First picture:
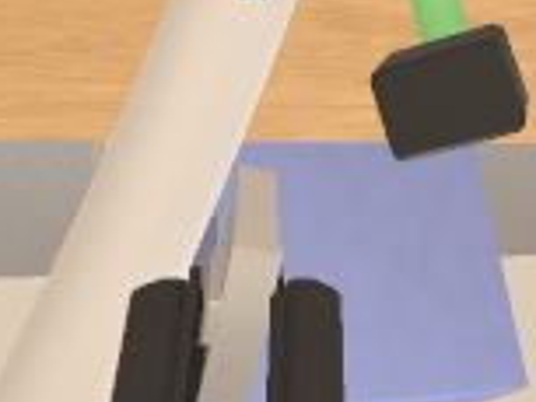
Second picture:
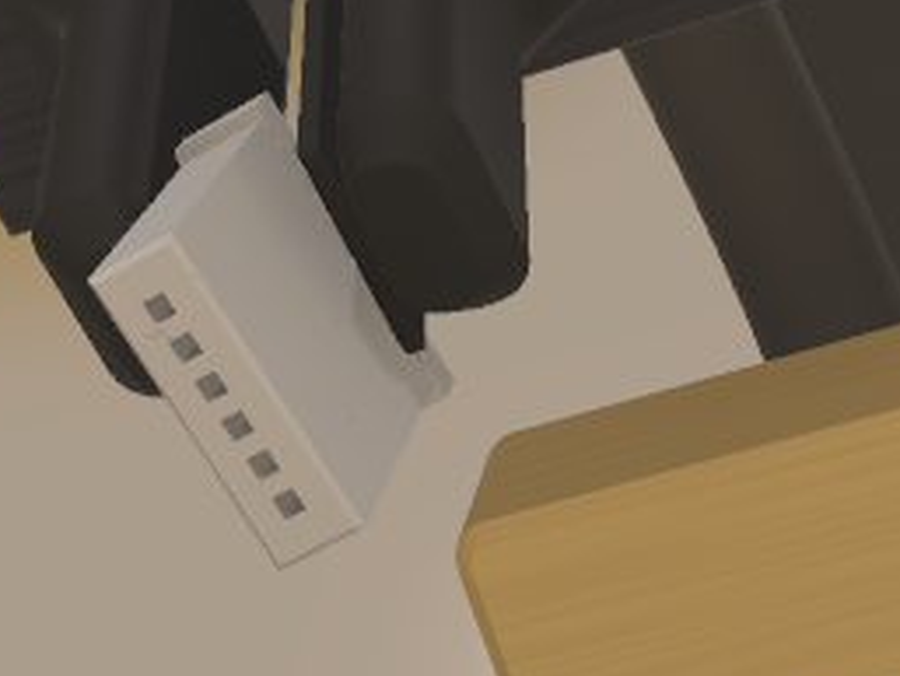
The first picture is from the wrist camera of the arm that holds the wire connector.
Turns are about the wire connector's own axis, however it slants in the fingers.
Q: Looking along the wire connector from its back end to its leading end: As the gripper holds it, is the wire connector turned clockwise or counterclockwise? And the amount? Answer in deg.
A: Clockwise, 13°
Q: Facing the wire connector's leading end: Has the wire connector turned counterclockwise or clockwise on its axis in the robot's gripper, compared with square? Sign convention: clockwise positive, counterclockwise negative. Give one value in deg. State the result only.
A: -13
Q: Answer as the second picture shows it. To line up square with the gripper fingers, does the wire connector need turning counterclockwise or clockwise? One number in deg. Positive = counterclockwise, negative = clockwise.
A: -13
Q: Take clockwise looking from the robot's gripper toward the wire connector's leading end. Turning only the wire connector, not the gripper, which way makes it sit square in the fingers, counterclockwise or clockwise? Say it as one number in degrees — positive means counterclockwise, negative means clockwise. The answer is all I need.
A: +13
